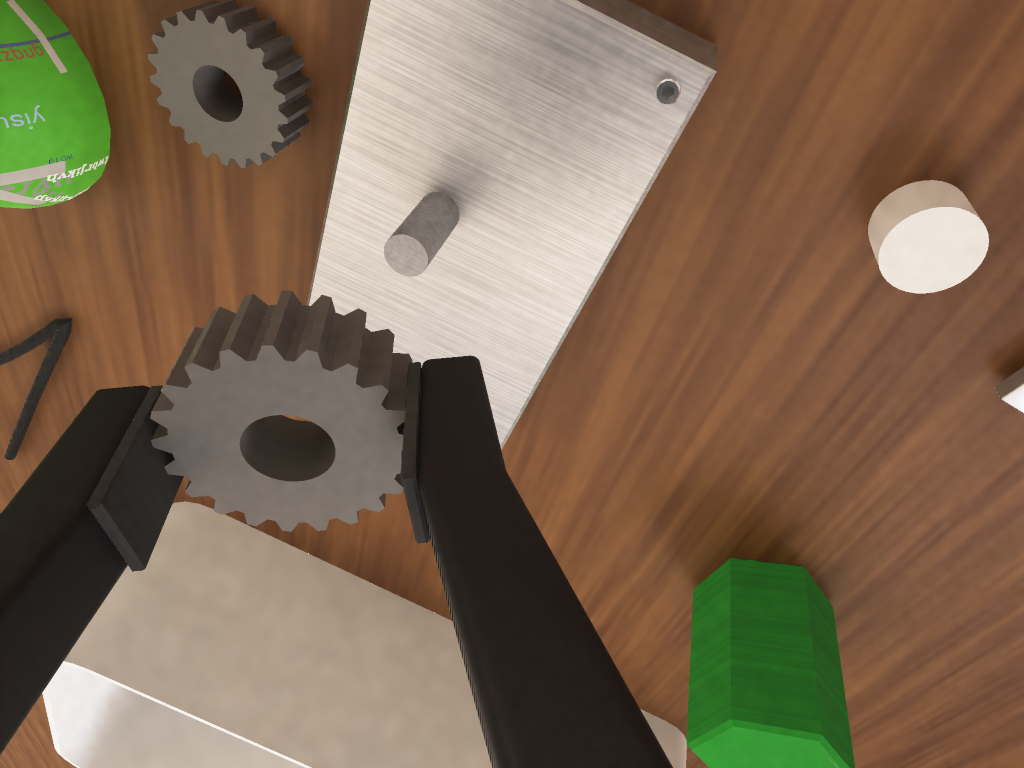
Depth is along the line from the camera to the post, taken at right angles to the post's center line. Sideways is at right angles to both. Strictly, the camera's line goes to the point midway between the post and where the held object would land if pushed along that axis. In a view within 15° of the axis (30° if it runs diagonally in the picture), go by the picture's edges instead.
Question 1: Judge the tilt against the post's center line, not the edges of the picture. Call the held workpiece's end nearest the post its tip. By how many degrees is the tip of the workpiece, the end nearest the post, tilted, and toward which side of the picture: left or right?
14° to the left

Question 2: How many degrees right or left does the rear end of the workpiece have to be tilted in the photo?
14° left.

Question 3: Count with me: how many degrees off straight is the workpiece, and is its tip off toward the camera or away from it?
12 degrees, away from the camera.

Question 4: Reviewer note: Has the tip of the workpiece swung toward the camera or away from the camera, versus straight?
The tip has swung 12° away from the camera.

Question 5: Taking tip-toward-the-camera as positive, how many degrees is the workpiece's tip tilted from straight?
-12 degrees

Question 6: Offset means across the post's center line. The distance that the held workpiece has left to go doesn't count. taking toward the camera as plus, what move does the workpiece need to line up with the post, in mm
-0.7 mm
